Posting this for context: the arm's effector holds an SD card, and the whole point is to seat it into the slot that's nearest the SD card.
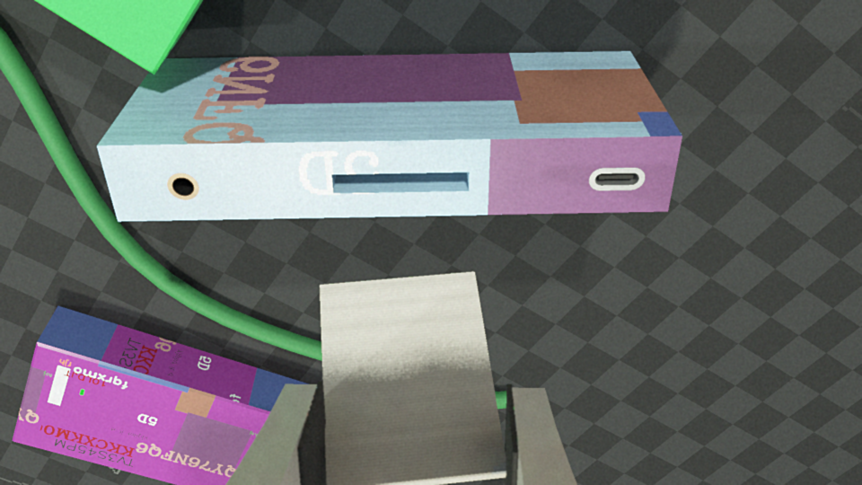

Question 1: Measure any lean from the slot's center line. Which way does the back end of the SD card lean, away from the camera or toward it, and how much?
Away from the camera, 20 degrees.

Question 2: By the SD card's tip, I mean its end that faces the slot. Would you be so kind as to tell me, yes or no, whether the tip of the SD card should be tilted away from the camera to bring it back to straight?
Yes

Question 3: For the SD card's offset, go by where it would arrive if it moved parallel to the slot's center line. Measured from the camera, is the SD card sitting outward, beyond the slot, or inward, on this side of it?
Inward

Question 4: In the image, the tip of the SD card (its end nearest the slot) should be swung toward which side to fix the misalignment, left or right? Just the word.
right

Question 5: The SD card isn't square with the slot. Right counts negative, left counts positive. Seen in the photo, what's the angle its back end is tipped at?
-6°
